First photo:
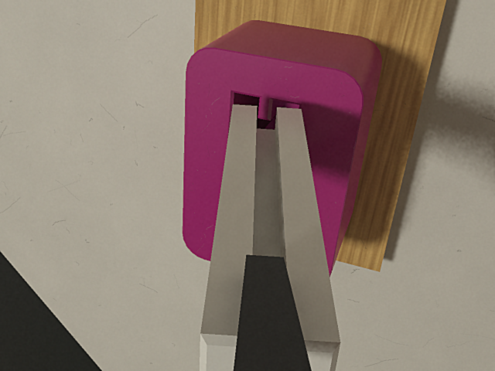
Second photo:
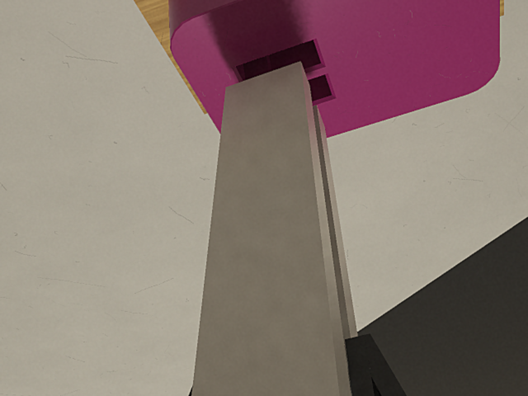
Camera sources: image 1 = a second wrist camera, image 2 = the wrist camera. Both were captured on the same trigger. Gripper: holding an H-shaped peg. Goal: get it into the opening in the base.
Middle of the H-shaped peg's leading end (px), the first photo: (264, 136)
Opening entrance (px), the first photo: (262, 131)
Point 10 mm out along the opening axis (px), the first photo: (253, 141)
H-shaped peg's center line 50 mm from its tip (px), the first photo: (264, 213)
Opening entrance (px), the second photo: (286, 83)
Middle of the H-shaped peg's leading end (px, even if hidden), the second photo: (276, 105)
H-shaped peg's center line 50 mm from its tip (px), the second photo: (280, 212)
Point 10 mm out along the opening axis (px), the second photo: (290, 106)
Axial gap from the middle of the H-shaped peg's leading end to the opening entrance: 12 mm
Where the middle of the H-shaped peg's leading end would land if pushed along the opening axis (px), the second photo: (271, 77)
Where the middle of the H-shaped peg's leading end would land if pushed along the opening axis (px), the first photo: (274, 124)

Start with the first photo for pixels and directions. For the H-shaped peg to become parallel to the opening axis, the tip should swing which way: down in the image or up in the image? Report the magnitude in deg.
0°

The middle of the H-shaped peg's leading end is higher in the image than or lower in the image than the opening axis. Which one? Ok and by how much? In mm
Higher, 3 mm

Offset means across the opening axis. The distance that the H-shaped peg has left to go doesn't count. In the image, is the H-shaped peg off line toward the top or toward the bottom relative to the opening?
Toward the top

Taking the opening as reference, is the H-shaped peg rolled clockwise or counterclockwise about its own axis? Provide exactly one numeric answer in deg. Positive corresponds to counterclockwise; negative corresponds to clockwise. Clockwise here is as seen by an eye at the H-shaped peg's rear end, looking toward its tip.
1
